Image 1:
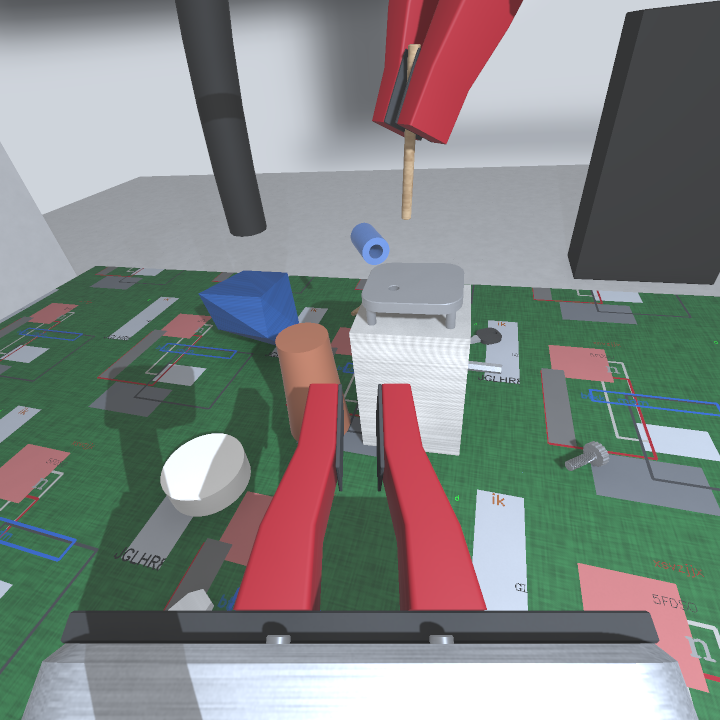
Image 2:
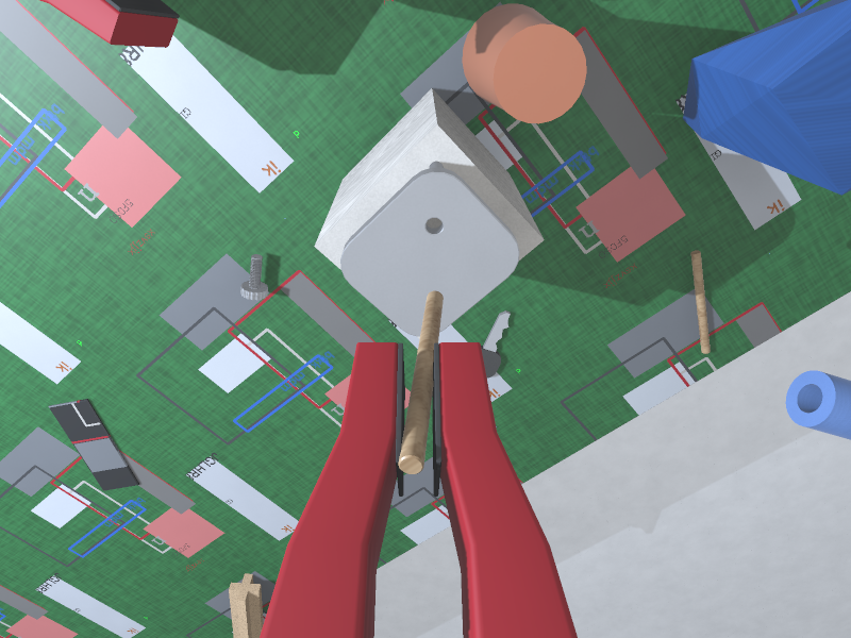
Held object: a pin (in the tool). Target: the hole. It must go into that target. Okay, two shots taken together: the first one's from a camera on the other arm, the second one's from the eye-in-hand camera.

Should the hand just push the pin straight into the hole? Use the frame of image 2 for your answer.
No. Swing the pin's back end 5° to the right, pivoting on its leading end. Shift the pin 1.1 mm to the right and 8.6 mm nearer to the camera. Then push it straight in.
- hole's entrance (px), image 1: (393, 287)
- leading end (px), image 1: (406, 218)
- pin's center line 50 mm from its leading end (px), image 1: (412, 96)
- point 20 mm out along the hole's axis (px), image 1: (392, 252)
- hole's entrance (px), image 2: (434, 226)
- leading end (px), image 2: (435, 297)
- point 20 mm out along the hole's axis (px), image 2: (436, 249)
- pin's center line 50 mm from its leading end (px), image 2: (419, 408)
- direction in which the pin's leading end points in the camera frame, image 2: [0.09, -0.48, 0.87]
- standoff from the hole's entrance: 35.0 mm
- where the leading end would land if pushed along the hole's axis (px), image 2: (432, 250)
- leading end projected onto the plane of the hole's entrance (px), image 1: (407, 283)
